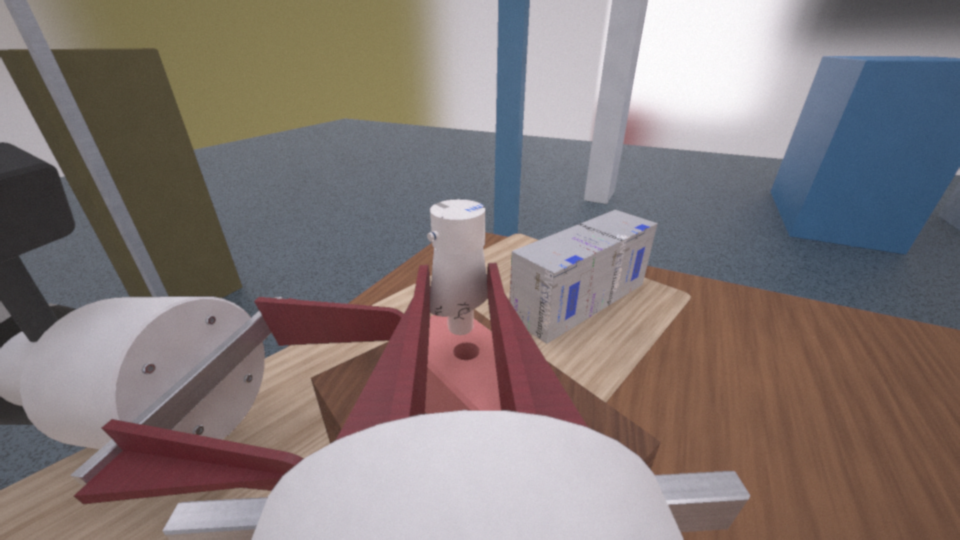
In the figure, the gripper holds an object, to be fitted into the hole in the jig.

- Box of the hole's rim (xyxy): [453, 342, 479, 360]
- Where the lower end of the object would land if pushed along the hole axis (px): (461, 348)
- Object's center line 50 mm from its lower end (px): (458, 220)
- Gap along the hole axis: 11.9 mm
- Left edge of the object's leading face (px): (448, 327)
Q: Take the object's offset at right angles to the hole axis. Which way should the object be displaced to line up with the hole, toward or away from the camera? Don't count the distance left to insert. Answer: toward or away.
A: toward
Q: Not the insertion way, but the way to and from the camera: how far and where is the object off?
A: 1.9 mm too far from the camera
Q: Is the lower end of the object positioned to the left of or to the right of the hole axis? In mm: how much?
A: Left, 2.2 mm
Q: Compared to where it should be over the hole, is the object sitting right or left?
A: left
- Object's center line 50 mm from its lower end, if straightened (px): (457, 220)
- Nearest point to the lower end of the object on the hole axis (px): (465, 330)
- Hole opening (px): (466, 351)
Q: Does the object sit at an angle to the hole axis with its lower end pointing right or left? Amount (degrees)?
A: Left, 0.3°
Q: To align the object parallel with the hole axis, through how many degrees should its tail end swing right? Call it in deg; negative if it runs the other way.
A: -0.3
